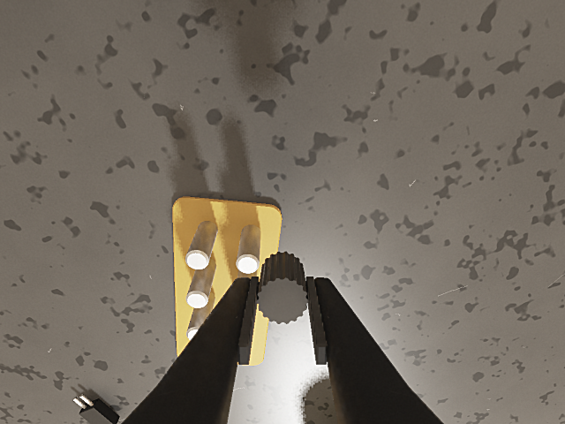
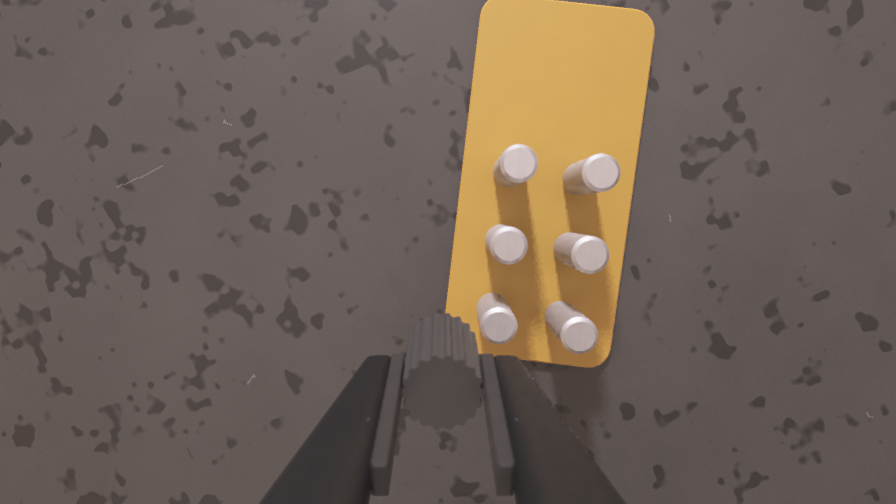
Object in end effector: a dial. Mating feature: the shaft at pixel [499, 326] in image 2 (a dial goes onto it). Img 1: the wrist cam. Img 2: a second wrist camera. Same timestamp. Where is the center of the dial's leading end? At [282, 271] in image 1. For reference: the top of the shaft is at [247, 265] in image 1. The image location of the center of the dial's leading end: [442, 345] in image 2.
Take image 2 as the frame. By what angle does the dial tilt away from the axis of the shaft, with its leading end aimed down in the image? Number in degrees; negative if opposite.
-11.1
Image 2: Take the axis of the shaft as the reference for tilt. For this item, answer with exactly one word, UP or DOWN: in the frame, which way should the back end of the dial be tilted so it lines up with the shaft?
UP
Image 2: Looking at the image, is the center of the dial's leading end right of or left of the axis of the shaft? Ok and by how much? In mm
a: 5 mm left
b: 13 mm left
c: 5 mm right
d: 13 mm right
b
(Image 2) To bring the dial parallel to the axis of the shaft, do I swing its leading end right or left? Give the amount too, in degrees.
Right, 1.5°
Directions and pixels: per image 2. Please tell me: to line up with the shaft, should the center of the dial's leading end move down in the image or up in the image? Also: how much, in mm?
Up, 3 mm
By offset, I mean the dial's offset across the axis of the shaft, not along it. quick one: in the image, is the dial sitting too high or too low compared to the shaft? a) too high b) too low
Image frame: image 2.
b
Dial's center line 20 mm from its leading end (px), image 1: [282, 300]
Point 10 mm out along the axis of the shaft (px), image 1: [245, 281]
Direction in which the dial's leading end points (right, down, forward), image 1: [0.00, -0.26, 0.97]
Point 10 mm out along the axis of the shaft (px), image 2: [502, 336]
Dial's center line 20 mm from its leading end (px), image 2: [442, 391]
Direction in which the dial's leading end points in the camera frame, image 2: [0.00, -0.26, 0.97]
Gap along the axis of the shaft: 8 mm
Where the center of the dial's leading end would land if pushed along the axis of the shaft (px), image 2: [443, 337]
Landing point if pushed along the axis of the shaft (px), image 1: [281, 259]
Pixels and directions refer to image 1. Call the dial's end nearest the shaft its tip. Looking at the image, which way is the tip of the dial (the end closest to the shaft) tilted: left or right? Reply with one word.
right
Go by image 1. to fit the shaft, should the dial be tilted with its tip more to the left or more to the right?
left
